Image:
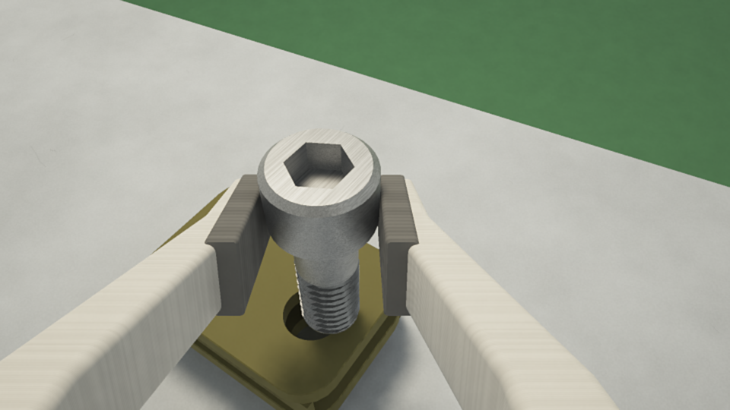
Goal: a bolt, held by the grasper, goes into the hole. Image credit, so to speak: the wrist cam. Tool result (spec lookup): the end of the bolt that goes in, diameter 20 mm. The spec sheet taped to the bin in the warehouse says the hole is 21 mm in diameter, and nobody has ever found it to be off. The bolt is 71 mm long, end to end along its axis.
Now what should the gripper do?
Shift the bolt 6.4 mm left and 2.1 mm away from the camera. Then guide it straight in.

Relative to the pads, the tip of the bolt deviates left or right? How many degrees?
0°
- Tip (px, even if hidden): [330, 309]
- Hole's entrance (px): [312, 313]
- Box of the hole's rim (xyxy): [282, 287, 342, 340]
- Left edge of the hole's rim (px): [282, 318]
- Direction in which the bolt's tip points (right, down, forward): [0.00, 0.65, 0.76]
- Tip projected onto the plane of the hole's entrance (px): [331, 315]
